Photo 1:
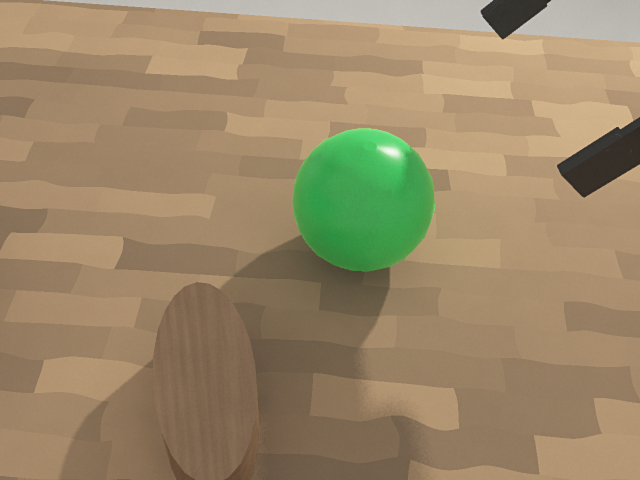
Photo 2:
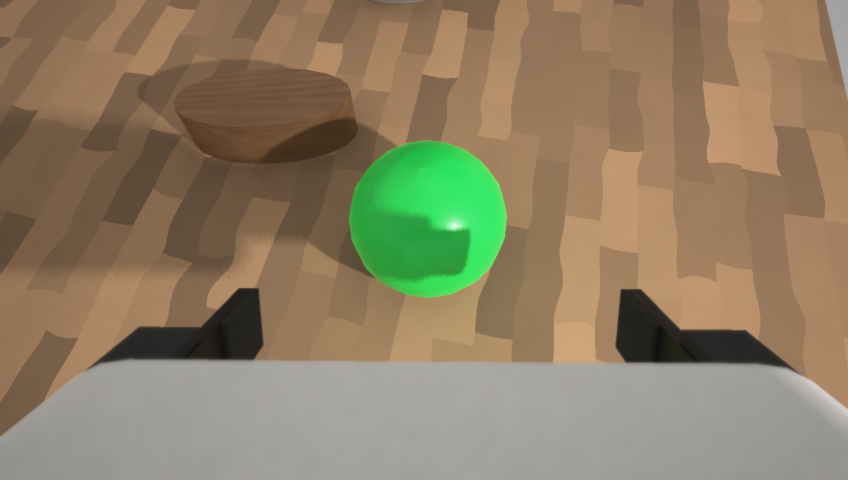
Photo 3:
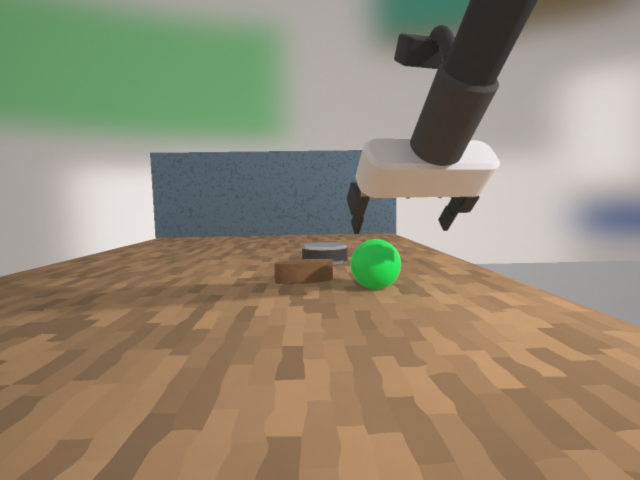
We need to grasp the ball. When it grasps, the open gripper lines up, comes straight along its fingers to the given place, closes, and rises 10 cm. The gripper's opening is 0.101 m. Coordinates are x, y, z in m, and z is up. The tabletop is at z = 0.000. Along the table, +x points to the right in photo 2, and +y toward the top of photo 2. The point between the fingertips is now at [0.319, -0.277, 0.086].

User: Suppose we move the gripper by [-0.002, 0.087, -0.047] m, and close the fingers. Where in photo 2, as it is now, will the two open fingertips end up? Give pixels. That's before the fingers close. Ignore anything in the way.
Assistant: [314, 169] and [548, 168]

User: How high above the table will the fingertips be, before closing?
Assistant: 0.040 m

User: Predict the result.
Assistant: It's held firmly, and lifts cleanly.

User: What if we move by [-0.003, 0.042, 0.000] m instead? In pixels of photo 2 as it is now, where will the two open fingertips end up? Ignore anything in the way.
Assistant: [271, 194] and [586, 193]

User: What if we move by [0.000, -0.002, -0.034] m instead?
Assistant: [288, 358] and [591, 361]

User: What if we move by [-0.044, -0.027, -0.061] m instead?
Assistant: [174, 452] and [457, 455]

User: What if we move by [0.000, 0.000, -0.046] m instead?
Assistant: [296, 365] and [581, 367]

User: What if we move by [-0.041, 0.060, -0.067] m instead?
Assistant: [230, 247] and [459, 247]

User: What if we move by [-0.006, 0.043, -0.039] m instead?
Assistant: [289, 249] and [553, 249]

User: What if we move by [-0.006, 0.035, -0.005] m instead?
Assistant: [262, 221] and [575, 221]

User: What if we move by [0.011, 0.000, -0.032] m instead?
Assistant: [318, 352] and [622, 354]
